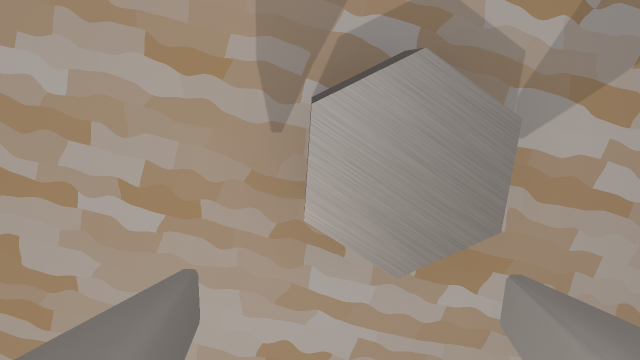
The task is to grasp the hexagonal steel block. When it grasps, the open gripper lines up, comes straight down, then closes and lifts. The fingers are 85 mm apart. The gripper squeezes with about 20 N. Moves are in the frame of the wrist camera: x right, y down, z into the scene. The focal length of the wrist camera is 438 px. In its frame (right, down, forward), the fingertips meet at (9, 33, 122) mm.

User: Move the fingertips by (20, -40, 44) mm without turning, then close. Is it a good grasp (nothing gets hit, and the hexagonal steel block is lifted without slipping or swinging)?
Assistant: Yes

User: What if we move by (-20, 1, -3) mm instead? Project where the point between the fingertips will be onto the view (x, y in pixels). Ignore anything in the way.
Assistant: (280, 303)

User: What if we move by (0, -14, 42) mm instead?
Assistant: (344, 231)
